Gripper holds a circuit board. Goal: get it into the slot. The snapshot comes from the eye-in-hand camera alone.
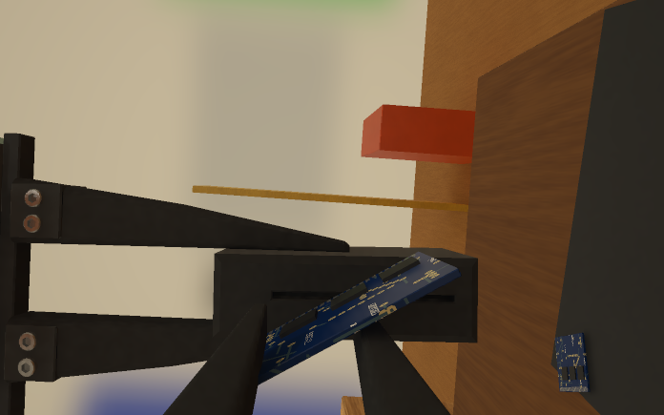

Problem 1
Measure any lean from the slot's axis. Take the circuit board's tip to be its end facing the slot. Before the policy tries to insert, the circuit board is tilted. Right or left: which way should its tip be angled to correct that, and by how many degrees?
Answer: Left, 2 degrees
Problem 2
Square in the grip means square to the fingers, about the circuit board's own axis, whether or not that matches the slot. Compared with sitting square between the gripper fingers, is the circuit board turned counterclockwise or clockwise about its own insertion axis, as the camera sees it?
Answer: Counterclockwise
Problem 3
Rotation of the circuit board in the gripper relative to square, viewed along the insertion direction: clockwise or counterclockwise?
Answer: Counterclockwise
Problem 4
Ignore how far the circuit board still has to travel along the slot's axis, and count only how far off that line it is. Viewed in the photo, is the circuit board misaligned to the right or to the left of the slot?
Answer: Left
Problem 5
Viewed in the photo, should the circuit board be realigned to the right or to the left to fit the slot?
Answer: Right
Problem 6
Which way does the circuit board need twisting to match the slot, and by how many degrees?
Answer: Clockwise, 30°
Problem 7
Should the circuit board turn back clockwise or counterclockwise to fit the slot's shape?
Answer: clockwise
